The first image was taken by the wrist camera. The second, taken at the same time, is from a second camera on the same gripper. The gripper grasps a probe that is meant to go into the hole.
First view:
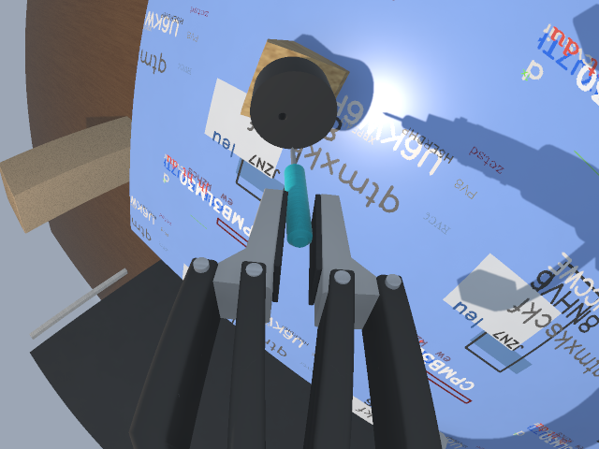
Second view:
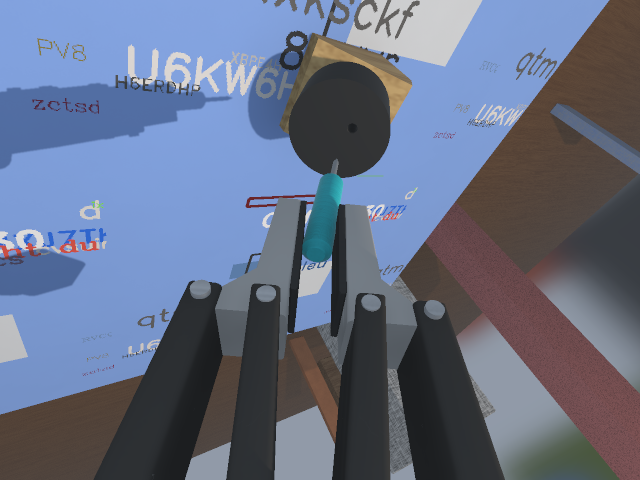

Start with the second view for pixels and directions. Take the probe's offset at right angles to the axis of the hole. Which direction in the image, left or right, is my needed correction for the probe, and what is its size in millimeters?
Right, 4 mm
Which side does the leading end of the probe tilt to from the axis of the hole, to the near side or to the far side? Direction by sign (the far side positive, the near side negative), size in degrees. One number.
0.0
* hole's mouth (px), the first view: (282, 116)
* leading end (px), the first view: (292, 147)
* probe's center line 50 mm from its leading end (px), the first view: (297, 213)
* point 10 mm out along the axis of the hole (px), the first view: (282, 123)
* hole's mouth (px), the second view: (352, 128)
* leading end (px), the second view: (336, 159)
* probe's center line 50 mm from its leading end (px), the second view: (322, 224)
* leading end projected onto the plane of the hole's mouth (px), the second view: (343, 127)
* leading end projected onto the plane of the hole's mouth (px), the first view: (289, 116)
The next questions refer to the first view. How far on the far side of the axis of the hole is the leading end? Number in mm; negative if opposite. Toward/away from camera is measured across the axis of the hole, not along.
0
